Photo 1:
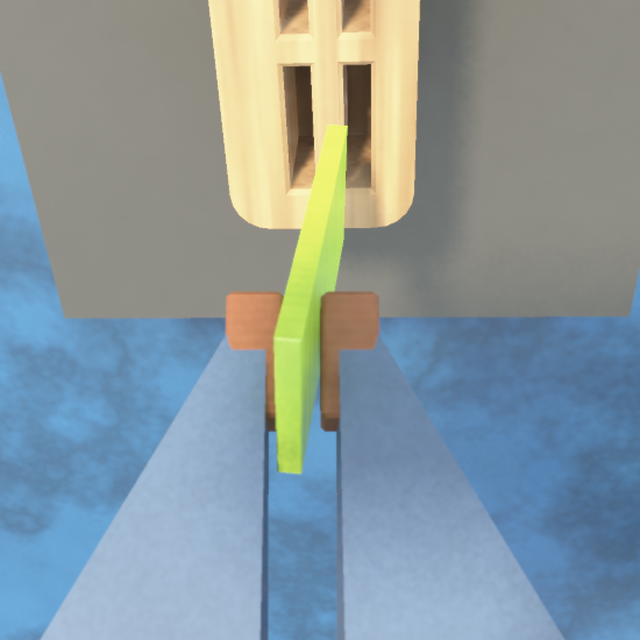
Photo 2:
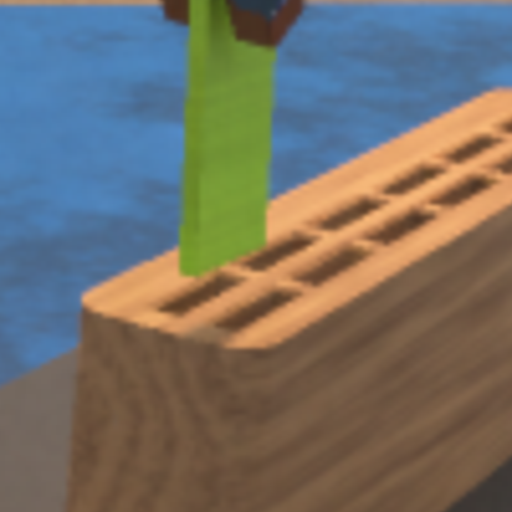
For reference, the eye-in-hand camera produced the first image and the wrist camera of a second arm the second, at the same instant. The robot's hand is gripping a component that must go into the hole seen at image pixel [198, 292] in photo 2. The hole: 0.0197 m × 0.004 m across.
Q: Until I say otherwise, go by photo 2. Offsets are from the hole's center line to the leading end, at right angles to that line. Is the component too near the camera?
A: Yes
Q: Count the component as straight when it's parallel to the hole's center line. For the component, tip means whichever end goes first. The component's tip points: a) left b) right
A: b
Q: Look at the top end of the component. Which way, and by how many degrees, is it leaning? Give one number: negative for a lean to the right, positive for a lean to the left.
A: +3.0°
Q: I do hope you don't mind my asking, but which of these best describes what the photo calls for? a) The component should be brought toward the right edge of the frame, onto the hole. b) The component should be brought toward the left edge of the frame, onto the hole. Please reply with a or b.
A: b
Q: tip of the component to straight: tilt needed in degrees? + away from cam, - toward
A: +2.1°
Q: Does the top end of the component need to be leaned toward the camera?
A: Yes
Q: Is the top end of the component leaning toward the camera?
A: No
